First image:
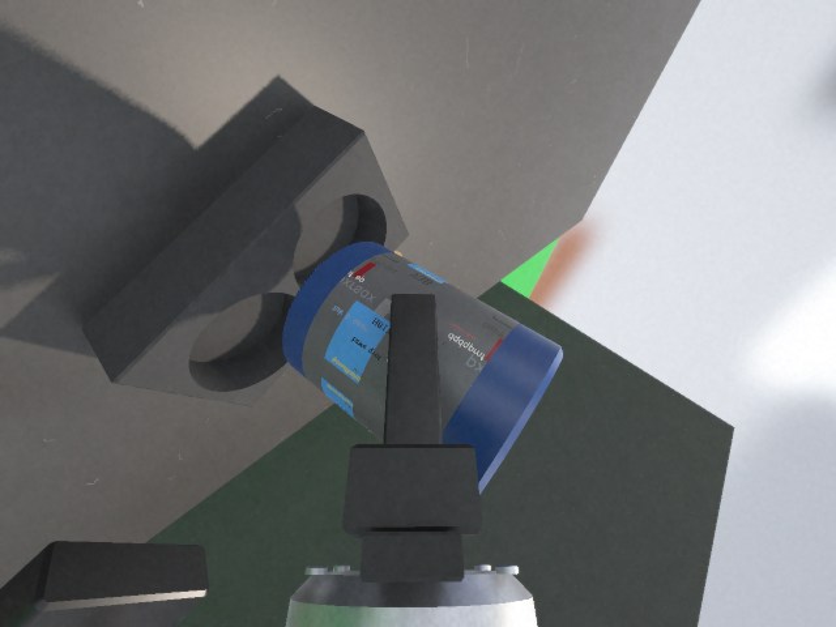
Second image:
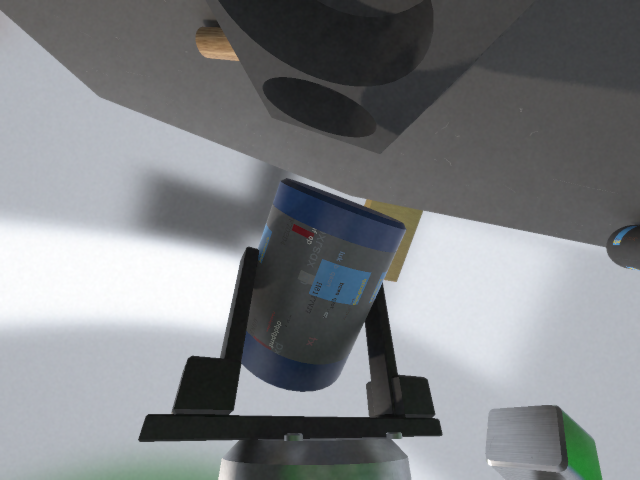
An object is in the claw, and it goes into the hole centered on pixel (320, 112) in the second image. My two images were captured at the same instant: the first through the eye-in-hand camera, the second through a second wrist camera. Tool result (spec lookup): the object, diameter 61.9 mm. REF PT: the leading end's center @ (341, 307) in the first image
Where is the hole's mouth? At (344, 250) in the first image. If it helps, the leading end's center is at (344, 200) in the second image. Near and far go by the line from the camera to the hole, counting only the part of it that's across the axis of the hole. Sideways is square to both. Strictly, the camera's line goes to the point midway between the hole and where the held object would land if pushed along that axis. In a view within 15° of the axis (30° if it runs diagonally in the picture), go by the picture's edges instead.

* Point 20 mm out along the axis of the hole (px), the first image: (368, 268)
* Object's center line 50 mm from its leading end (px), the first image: (437, 372)
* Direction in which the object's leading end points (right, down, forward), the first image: [-0.79, -0.50, 0.35]
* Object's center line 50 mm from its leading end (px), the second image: (308, 292)
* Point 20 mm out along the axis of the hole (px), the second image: (308, 148)
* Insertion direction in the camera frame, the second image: [0.31, -0.94, -0.11]
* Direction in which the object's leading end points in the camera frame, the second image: [0.35, -0.91, -0.21]
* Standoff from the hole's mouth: 42 mm
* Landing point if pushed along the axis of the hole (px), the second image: (374, 110)
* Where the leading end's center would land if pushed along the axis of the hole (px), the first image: (285, 258)
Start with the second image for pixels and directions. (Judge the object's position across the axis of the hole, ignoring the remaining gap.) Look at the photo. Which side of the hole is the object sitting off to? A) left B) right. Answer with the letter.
B
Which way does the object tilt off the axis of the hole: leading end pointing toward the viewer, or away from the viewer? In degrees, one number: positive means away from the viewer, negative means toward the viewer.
-6
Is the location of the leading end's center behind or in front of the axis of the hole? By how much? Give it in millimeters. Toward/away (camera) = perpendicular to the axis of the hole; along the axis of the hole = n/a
In front, 26 mm
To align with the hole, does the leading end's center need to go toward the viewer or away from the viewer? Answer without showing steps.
Away
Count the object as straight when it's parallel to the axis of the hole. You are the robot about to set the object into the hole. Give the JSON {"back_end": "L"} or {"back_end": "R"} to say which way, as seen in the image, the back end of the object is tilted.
{"back_end": "L"}
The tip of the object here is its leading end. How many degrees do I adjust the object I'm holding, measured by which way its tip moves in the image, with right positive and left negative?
-2°
